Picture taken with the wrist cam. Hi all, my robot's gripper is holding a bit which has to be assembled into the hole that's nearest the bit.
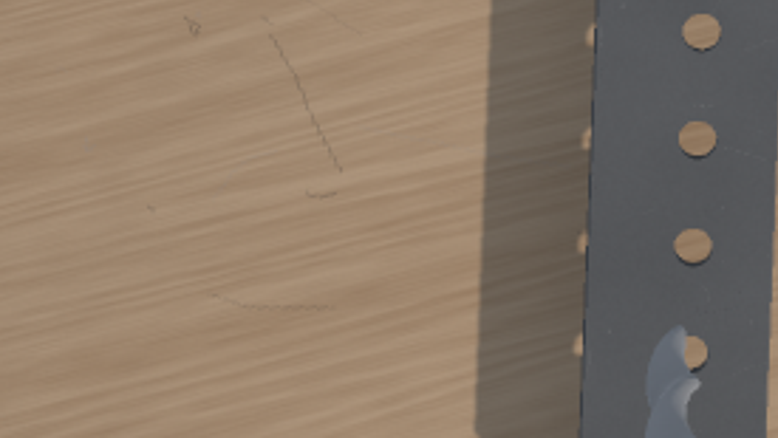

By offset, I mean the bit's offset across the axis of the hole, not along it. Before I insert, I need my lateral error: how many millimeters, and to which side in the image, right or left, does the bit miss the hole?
4 mm, left

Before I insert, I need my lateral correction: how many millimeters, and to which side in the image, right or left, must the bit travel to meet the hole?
4 mm, right

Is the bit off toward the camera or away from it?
toward

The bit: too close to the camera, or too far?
Too close
